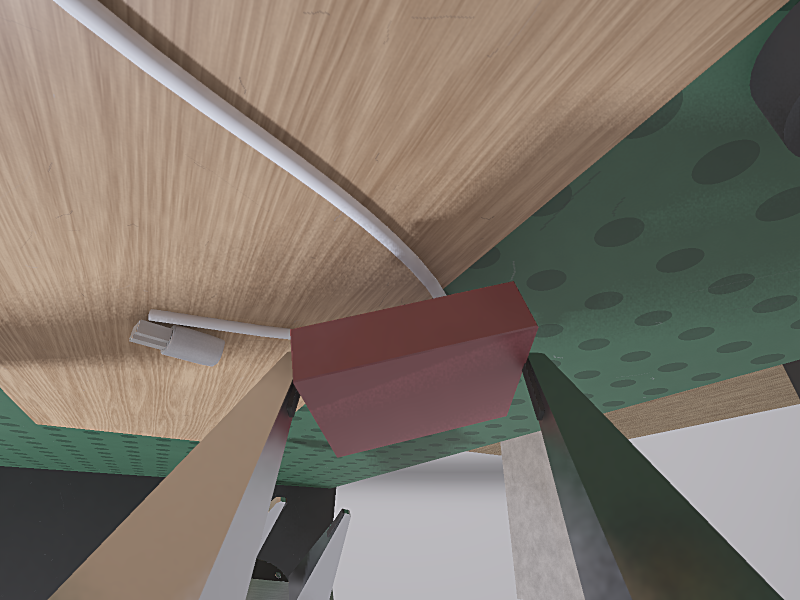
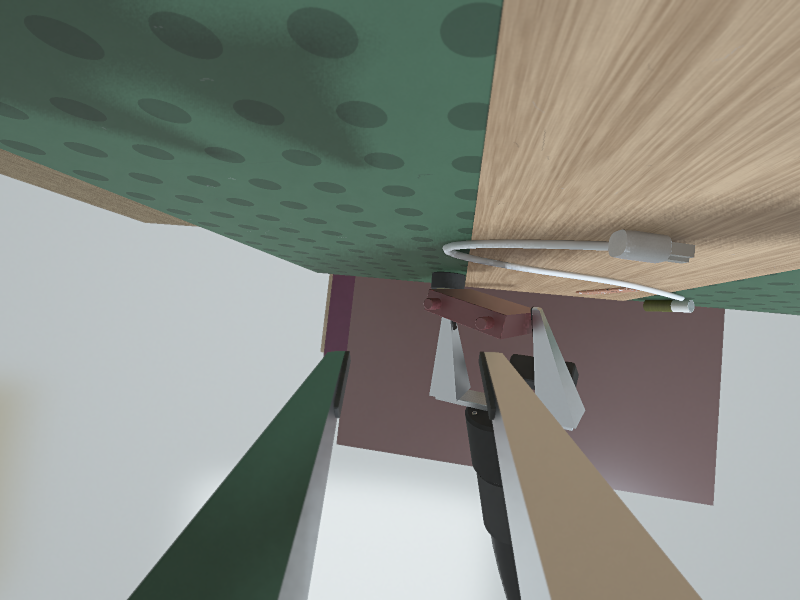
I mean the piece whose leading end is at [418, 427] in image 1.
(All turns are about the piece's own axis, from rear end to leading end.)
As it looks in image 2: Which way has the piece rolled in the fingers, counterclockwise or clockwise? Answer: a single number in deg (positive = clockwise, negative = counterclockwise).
14
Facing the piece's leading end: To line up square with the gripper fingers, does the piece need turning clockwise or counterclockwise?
Counterclockwise
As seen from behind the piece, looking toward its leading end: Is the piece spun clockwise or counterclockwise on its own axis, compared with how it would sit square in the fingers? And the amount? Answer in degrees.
14 degrees counterclockwise
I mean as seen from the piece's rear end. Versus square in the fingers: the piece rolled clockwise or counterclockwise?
Counterclockwise
